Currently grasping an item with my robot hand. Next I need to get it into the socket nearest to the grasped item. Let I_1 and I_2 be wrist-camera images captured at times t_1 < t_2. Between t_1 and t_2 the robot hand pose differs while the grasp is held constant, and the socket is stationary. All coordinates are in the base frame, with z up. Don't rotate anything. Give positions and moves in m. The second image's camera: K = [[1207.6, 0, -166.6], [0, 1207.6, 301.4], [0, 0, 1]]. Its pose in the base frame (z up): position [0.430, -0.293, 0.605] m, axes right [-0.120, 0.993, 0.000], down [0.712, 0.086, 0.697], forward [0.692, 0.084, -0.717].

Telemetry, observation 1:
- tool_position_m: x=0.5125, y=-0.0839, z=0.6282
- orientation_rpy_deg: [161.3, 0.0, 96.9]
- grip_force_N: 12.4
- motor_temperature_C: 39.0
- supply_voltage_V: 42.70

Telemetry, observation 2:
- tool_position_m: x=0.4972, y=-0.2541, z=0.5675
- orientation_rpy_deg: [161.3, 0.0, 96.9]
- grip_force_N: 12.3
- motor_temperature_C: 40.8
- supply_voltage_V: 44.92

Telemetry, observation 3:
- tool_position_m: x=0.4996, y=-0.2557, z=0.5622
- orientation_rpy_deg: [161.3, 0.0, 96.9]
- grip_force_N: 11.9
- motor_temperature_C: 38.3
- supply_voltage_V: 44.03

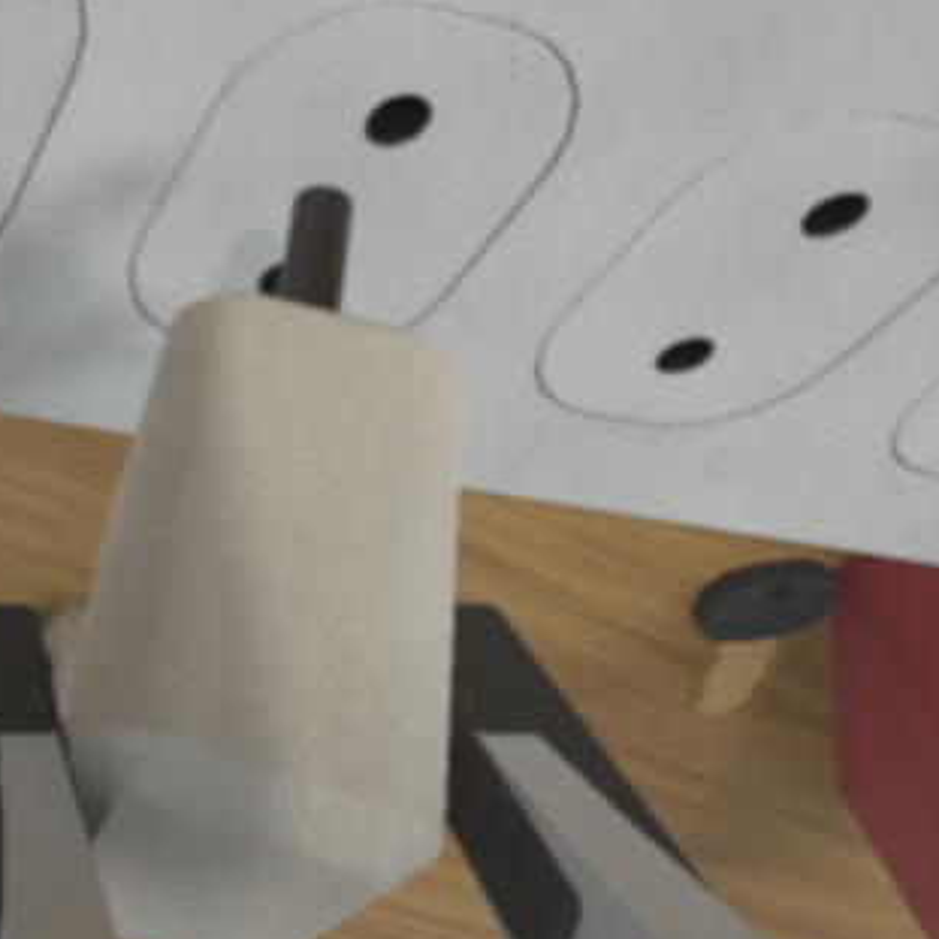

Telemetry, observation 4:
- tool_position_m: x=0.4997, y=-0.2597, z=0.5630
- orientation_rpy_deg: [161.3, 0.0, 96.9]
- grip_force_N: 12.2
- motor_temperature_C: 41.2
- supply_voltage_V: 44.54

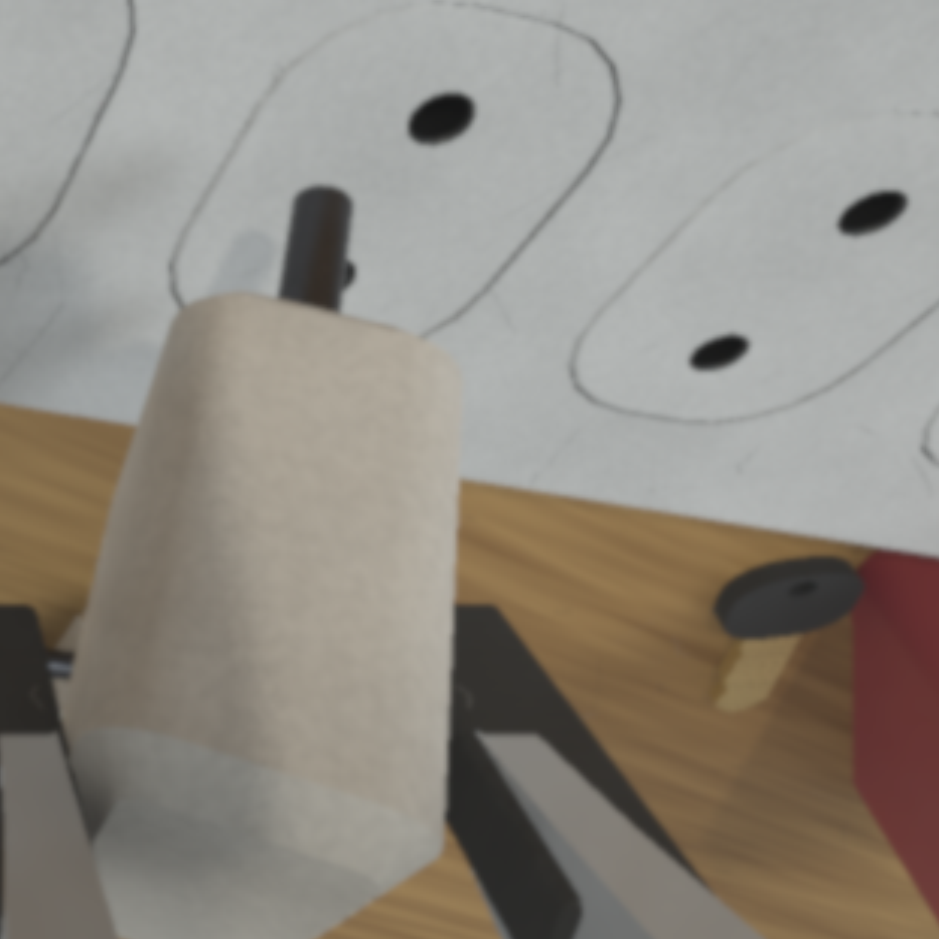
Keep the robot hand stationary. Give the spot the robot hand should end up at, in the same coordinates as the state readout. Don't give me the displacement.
x=0.4997, y=-0.2597, z=0.5630
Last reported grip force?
12.2 N
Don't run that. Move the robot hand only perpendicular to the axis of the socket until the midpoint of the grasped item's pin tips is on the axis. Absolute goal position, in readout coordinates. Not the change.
x=0.4999, y=-0.2478, z=0.5630
